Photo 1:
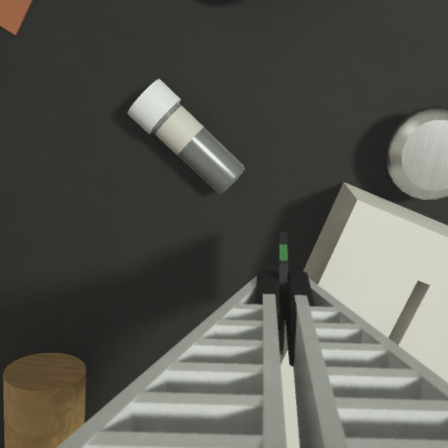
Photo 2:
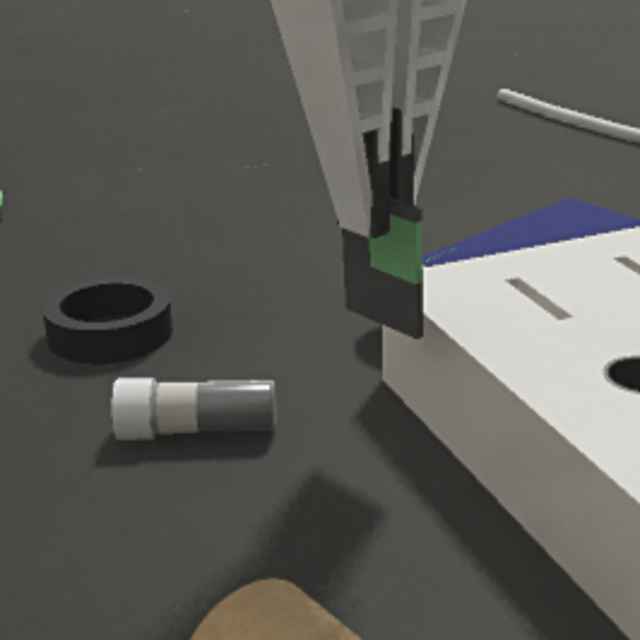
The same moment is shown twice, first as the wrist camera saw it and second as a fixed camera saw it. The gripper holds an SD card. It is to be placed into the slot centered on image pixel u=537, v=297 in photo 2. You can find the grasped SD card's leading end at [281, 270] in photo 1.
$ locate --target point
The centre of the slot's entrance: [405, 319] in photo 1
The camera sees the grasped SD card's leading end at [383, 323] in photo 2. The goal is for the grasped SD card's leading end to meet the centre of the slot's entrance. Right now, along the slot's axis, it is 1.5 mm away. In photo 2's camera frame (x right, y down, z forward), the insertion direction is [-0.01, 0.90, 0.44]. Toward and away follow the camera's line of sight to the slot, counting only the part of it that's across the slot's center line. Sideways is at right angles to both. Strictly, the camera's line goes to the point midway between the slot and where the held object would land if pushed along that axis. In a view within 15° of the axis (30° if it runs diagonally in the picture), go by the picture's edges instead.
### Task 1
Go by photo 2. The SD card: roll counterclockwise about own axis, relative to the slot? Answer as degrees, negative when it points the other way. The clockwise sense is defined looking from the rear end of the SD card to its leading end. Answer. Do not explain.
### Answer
20
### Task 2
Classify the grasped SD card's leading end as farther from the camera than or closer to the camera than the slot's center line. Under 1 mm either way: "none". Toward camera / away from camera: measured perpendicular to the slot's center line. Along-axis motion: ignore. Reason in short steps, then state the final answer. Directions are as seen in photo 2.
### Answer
Photo 2: leading end at [383, 323], slot at [537, 297]
Photo 1: leading end at [281, 270], slot at [405, 319]
Let g be the gap along the axis, d the offset away from photo 2's camera, and s the offset to the right in photo 2
s ≈ -37.3 mm
In photo 2 it looks -8.1 mm out along the axis: 0.91 g + 0.42 d + 0.03 s = -8.1
In photo 1 it looks -24.3 mm across the axis (right is positive): 0.99 d + 0.12 s = -24.3
Solving: g = 1.6 mm, d = -20.0 mm
Final answer: Closer
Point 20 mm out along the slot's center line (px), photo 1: [422, 348]
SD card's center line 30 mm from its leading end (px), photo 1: [281, 307]
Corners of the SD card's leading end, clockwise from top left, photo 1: [279, 231], [286, 231], [282, 307], [276, 307]
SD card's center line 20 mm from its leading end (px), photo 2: [381, 245]
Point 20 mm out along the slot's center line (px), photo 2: [542, 223]
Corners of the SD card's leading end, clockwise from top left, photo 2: [345, 309], [351, 306], [423, 337], [417, 340]
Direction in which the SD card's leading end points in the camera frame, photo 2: [0.02, 0.89, 0.46]
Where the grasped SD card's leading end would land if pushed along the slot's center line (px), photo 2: [383, 328]
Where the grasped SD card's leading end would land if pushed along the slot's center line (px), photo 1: [281, 268]
